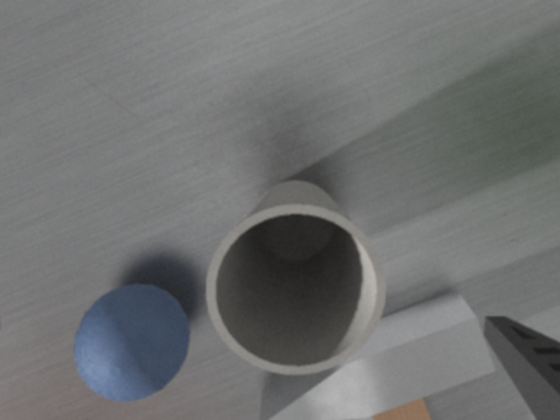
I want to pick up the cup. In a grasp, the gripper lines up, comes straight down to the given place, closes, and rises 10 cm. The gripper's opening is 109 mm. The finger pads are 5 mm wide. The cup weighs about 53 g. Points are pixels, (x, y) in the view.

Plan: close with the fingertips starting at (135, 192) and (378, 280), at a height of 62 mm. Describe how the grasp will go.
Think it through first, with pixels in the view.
Way in: clear.
The fingers overlap it by 28 mm from their tips.
Width at the pads: 66 mm
Once gripped, the pads press on it about 10° from head-on.
Weight: about 53 g
Center of mass: (295, 249), 7 mm horizontally from the middle of where it's gripped
The pads can hold that.
Answer: It's held firmly, and lifts cleanly.
